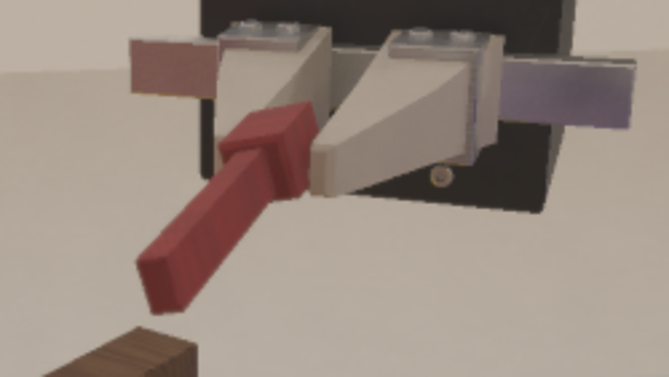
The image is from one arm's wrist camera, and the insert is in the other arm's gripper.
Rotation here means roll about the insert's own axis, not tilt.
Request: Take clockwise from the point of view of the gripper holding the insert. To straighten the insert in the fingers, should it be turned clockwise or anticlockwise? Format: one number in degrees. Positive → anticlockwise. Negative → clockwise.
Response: 15
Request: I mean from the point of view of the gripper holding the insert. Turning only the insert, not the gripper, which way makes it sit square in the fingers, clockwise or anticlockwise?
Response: anticlockwise
